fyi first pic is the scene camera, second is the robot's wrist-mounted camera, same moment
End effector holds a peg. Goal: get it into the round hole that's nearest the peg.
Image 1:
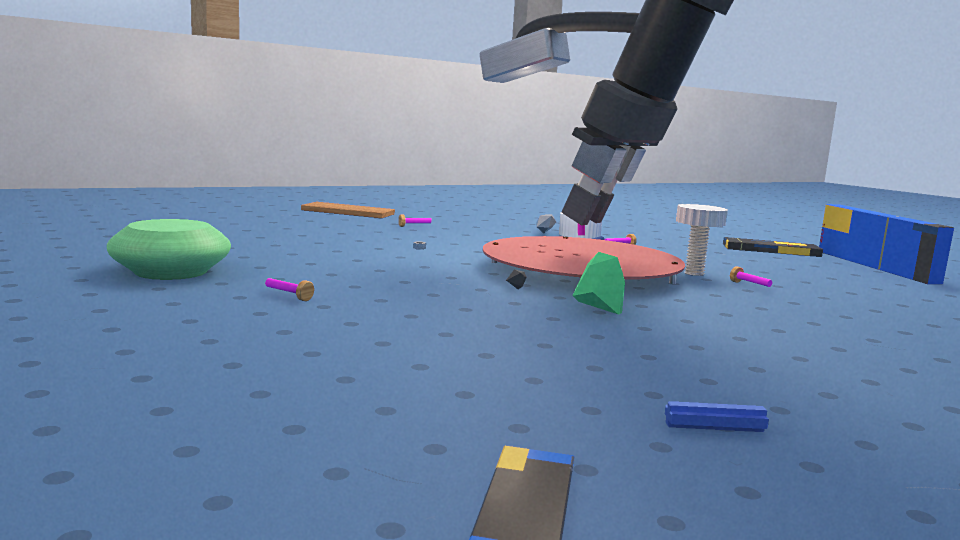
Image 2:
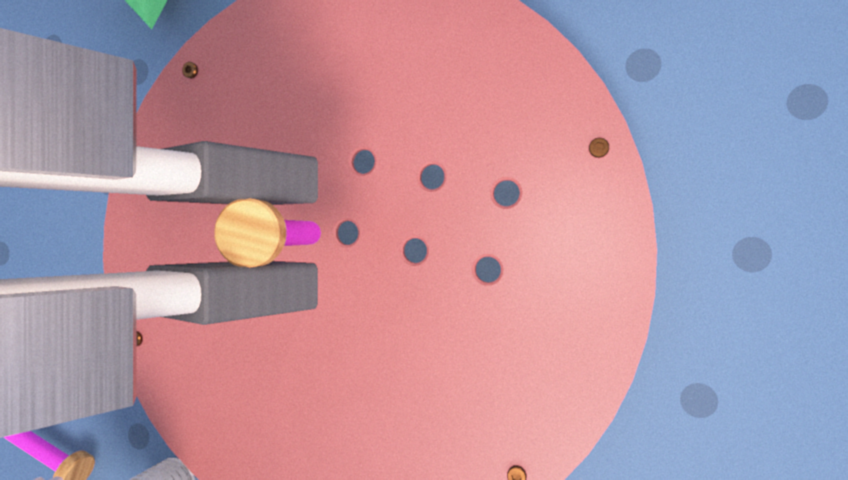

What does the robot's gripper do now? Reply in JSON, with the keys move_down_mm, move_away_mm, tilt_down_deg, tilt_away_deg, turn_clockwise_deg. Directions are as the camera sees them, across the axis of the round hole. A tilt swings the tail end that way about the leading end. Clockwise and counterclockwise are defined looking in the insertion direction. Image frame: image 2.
{"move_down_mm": -0.2, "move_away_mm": -2.6, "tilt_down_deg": 0, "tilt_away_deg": 7, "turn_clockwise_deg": 0}
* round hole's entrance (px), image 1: [576, 254]
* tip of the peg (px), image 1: [581, 235]
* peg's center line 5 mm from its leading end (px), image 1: [581, 228]
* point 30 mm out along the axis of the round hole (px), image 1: [580, 215]
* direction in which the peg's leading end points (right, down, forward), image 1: [0.04, 0.99, 0.13]
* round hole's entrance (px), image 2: [346, 232]
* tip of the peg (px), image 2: [309, 232]
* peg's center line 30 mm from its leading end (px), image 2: [251, 232]
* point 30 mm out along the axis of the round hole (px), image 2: [287, 231]
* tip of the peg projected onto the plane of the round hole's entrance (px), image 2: [336, 233]
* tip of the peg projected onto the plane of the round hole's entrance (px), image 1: [579, 254]

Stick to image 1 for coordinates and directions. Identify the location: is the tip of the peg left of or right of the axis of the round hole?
right

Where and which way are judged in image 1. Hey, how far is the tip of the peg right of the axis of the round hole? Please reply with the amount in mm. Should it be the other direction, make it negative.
2
